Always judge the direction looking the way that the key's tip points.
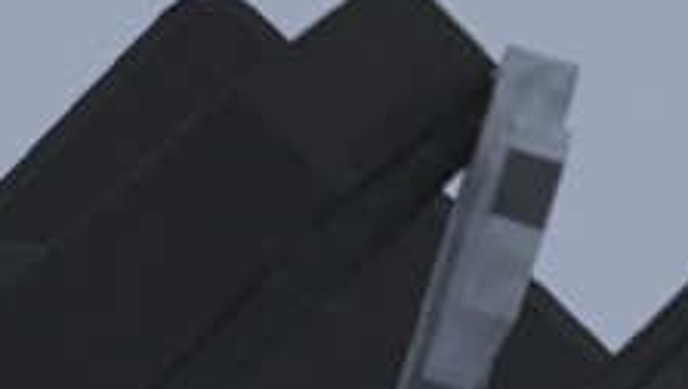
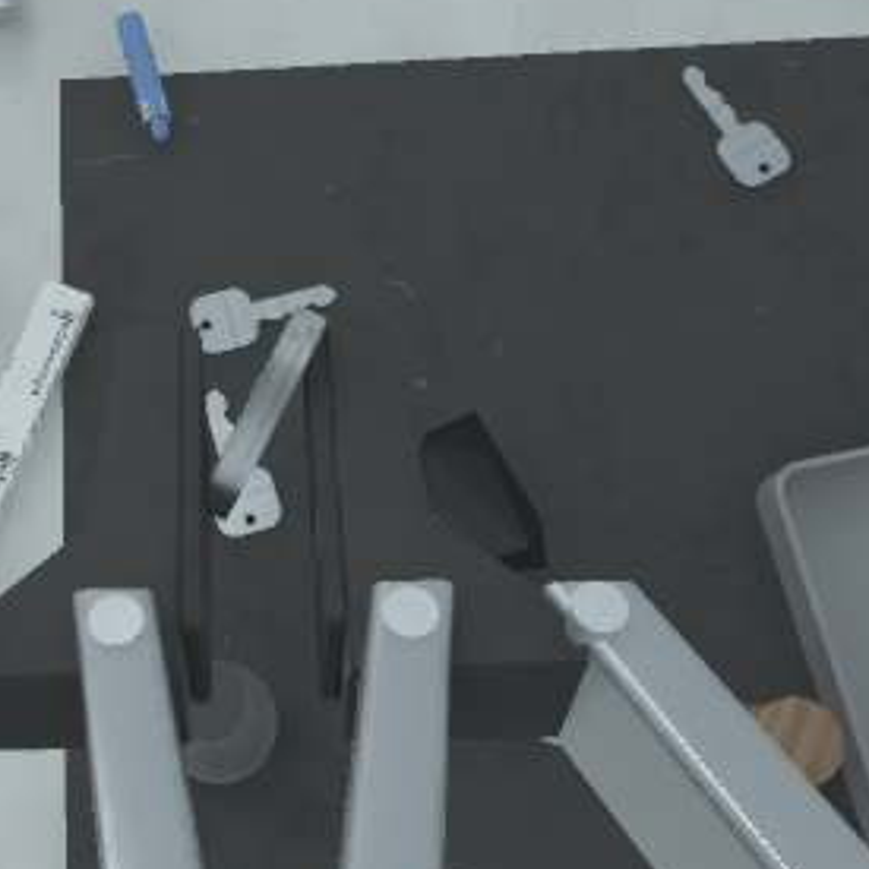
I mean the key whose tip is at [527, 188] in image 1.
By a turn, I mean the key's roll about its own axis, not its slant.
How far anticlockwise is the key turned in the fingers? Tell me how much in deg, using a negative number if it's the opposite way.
-29
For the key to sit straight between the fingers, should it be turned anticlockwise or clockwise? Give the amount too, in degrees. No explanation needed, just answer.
29° anticlockwise
